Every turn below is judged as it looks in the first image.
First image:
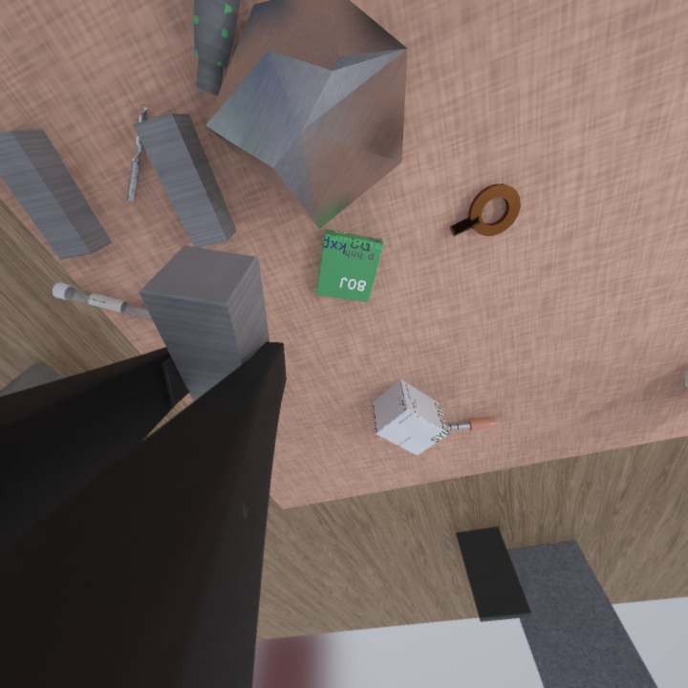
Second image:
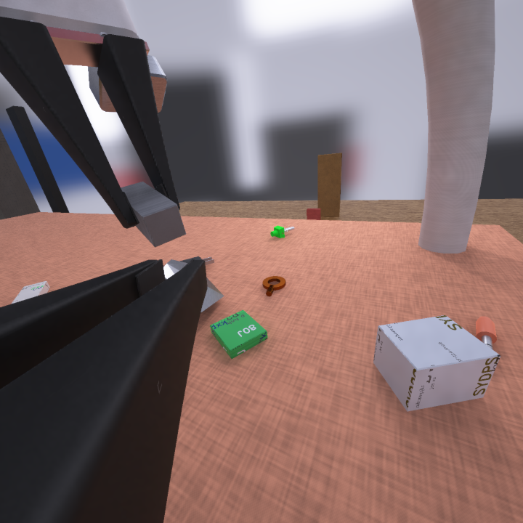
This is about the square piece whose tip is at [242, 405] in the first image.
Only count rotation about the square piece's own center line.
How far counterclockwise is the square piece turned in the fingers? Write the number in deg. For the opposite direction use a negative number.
-6
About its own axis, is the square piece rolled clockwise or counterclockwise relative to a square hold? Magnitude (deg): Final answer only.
6° clockwise
